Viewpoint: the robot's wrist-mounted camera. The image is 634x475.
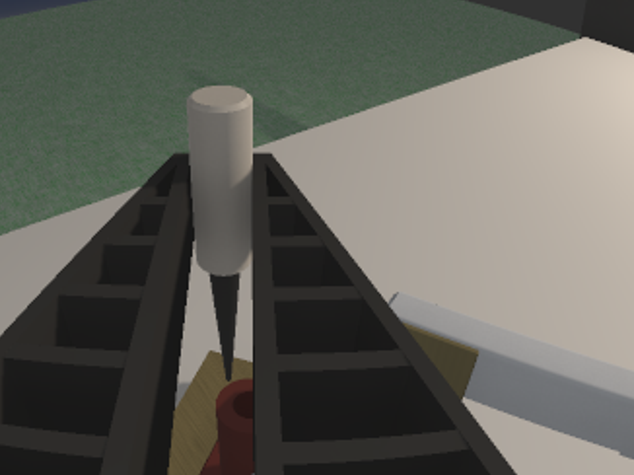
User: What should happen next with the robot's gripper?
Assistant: Shift the grasped dispenser 5.9 mm right and 7.7 mm toward the camera. Then slide it straight in.
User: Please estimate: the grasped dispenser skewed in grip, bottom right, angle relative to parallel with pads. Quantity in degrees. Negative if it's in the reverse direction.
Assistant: 0
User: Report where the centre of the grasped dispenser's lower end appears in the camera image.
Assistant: (228, 379)
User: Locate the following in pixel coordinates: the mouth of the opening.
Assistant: (250, 404)
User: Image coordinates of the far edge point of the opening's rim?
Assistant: (249, 391)
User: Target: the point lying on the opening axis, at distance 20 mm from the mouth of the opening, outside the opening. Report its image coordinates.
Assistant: (250, 359)
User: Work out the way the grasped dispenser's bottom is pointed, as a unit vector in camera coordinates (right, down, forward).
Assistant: [0.00, 0.88, 0.48]
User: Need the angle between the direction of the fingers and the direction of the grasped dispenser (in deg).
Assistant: 90
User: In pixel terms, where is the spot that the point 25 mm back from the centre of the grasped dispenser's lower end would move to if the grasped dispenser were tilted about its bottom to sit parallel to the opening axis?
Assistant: (226, 319)
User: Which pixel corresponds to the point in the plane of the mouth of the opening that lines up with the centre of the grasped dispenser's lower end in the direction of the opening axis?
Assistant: (228, 384)
